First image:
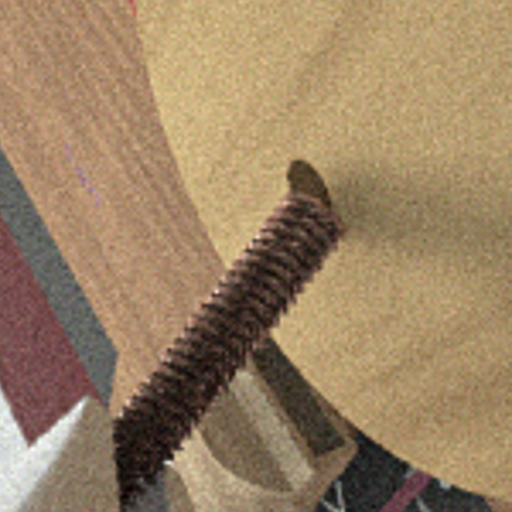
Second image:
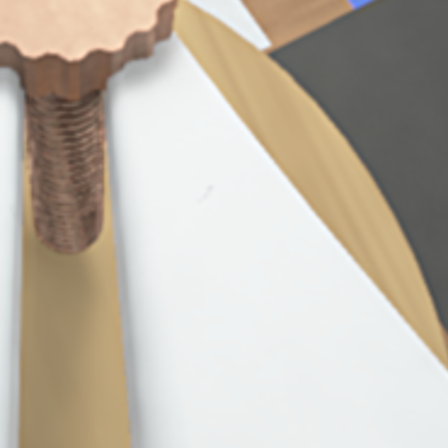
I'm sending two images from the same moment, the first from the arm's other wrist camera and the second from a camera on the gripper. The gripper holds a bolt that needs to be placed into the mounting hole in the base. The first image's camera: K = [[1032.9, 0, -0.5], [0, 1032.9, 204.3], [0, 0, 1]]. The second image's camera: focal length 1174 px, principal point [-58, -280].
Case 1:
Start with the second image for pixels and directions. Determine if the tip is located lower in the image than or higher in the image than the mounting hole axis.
lower
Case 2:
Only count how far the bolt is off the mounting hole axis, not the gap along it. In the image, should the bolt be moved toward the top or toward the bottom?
Top
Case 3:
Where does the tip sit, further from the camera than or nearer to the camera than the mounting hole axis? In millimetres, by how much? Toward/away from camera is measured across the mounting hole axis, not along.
nearer, 4.1 mm
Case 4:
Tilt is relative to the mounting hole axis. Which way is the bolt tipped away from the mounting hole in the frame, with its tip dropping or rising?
dropping
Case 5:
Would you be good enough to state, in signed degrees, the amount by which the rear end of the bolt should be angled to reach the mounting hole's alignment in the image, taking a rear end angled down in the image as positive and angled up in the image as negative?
+18°
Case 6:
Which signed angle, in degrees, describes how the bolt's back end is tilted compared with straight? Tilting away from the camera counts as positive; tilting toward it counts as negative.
-22°
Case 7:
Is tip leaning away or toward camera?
away
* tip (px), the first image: [316, 214]
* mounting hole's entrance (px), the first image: [309, 193]
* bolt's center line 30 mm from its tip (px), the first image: [145, 435]
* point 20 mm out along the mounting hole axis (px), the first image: [151, 257]
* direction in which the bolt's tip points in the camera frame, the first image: [0.64, -0.75, 0.19]
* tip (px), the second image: [68, 219]
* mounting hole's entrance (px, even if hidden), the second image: [70, 193]
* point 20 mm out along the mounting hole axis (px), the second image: [160, 116]
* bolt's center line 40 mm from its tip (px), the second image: [62, 25]
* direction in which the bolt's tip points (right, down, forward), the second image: [0.09, 0.72, 0.69]
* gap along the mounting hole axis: 2.3 mm
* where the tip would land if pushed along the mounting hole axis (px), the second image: [58, 227]
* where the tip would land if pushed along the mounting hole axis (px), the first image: [334, 207]
